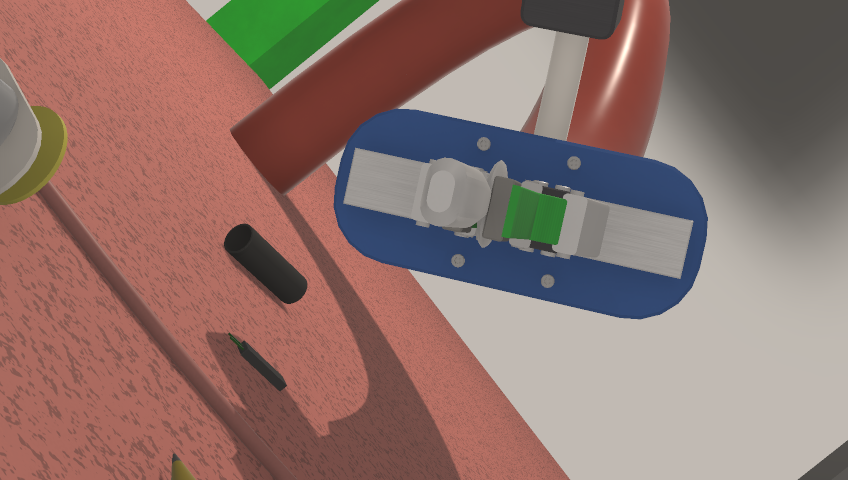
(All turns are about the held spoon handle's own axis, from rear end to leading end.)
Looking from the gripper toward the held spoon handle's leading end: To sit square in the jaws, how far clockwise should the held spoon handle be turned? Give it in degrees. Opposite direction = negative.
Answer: 0.0

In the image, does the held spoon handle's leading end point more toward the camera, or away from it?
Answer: Toward
